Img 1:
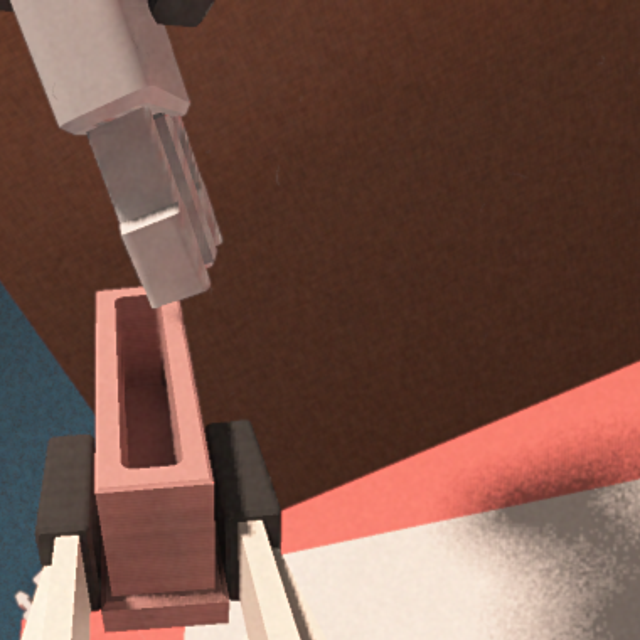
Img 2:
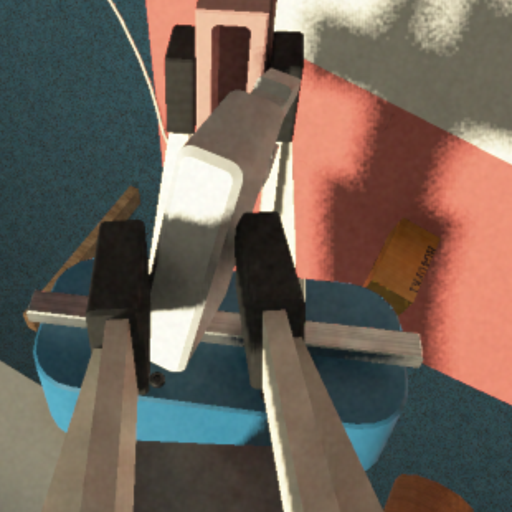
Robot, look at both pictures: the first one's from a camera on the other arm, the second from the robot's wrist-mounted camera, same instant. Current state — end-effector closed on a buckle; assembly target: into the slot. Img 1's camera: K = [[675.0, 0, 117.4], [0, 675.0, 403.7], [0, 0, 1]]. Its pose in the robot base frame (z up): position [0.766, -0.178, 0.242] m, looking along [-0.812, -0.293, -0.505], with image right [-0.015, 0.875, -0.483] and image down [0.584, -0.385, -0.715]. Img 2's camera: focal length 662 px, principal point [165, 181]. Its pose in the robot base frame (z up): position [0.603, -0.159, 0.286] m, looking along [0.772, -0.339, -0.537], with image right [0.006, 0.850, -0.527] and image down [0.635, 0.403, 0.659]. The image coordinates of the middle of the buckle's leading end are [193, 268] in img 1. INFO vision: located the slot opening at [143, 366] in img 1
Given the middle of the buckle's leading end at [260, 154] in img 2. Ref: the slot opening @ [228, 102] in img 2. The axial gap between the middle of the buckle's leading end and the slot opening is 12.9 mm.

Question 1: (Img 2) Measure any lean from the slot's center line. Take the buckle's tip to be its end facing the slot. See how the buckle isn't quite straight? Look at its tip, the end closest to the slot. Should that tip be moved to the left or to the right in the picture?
Left
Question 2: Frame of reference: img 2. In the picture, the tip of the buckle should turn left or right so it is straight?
left
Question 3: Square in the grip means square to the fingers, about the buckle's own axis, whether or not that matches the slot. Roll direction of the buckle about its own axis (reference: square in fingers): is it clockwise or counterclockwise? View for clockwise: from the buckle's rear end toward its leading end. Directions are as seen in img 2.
clockwise
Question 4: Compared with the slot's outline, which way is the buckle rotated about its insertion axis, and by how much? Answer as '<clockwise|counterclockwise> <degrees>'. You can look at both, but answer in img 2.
clockwise 7.5
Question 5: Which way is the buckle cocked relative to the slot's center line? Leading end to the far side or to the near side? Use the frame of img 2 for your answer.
far side
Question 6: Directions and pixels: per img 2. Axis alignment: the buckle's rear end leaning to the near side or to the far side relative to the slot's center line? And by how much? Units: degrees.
near side, 19.9°
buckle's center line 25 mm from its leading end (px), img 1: [115, 48]
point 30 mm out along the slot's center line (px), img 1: [121, 126]
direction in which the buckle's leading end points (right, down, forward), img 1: [0.36, 0.89, 0.28]
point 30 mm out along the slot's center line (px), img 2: [212, 232]
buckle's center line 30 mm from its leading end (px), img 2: [197, 249]
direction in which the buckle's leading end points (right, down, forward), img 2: [0.41, -0.49, 0.77]
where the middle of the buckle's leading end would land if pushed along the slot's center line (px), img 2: [264, 102]
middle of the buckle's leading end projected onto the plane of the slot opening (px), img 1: [196, 358]
